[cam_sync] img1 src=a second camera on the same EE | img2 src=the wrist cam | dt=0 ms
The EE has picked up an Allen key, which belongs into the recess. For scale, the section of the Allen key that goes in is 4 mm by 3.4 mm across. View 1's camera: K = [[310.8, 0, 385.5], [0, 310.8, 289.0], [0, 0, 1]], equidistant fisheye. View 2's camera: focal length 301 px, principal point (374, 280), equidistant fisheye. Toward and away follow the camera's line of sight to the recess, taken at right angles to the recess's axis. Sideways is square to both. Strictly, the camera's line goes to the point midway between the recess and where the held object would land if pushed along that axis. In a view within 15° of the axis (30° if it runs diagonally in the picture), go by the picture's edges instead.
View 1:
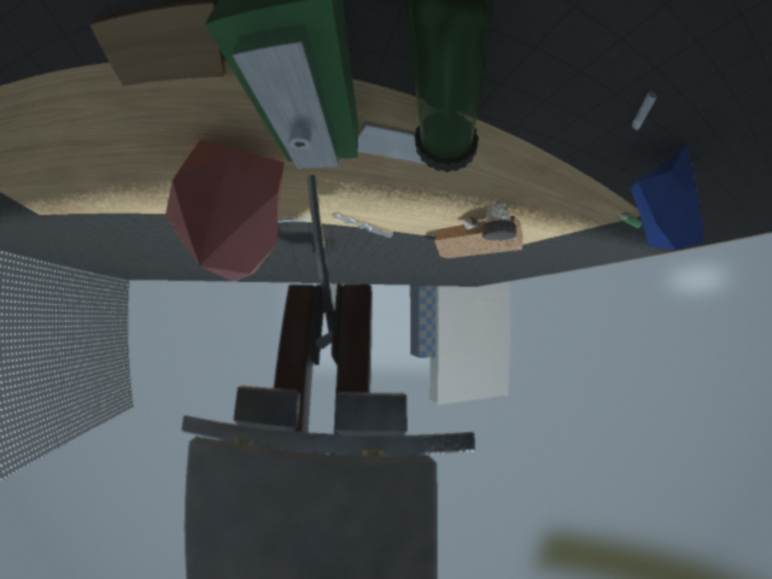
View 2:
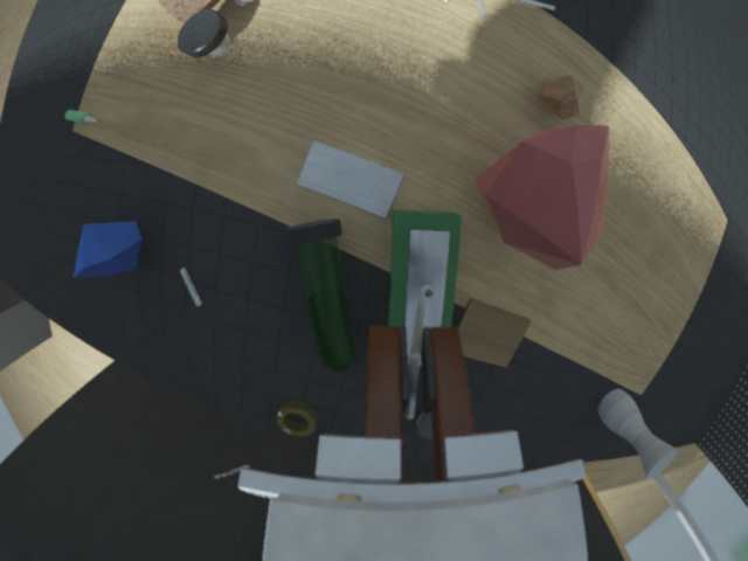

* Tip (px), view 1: (311, 176)
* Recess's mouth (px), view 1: (299, 144)
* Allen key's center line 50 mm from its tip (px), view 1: (328, 303)
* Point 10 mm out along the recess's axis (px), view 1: (297, 166)
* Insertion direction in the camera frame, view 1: [0.00, -1.00, 0.08]
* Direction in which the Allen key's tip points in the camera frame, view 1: [-0.16, -0.99, 0.03]
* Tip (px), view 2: (422, 299)
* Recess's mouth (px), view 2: (428, 293)
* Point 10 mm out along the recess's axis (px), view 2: (431, 300)
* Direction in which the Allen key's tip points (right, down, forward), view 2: [0.19, -0.24, 0.95]
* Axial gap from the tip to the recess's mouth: 14 mm
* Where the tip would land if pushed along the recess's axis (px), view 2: (418, 289)
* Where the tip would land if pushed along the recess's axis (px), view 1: (314, 146)
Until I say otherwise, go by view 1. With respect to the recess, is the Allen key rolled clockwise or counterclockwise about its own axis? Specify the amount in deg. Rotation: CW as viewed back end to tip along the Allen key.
Unclear from this view: somewhere between 16.0° clockwise and 23.0° counterclockwise. I'd look again from closer, or from another side.
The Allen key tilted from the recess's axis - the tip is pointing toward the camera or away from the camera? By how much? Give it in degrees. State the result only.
Toward, 0.1°
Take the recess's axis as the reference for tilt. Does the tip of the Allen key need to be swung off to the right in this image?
Yes.
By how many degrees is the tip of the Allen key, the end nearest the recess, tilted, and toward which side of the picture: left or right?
9.8° to the left
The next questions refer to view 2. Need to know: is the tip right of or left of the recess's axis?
Left
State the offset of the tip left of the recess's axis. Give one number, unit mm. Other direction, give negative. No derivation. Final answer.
+4
